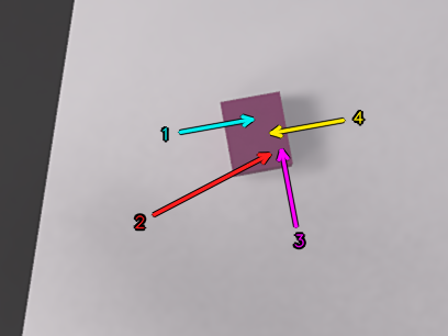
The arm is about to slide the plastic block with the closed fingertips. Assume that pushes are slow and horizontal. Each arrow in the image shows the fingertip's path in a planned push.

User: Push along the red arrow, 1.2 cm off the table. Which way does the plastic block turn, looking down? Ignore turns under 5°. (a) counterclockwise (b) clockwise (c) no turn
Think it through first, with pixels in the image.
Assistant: The push goes from (154, 214) to (268, 154).
In the image, it goes mostly right.
The center of mass is at (256, 134).
The push's line passes below the center of mass.
Pushing right, below the center of mass, turns it counterclockwise.
Answer: a
